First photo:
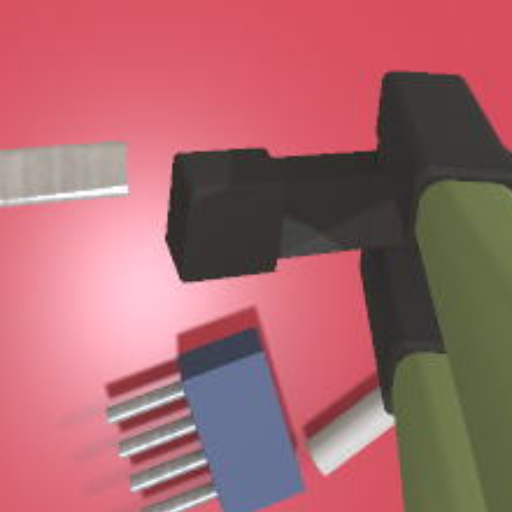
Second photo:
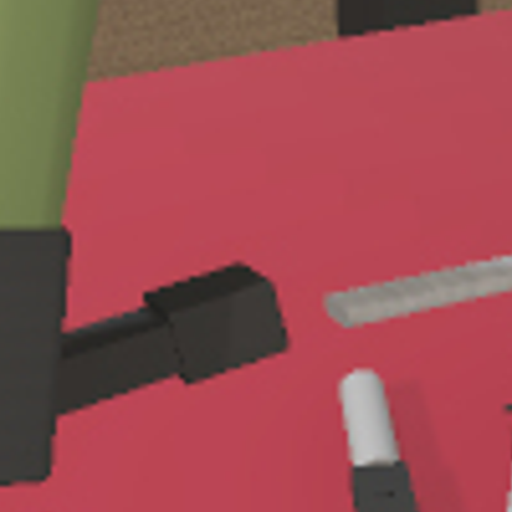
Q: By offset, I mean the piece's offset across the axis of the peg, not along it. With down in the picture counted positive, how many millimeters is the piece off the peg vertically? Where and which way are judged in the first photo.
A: 5.0 mm
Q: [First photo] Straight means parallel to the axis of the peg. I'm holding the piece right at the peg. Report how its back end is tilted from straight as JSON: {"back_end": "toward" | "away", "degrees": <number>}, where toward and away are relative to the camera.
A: {"back_end": "away", "degrees": 10.6}
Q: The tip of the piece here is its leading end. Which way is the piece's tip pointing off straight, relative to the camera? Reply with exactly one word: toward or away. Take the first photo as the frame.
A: toward
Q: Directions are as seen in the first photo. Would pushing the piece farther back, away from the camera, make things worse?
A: Yes
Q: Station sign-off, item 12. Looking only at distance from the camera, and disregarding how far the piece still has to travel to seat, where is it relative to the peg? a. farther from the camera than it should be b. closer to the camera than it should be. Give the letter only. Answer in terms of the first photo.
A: a
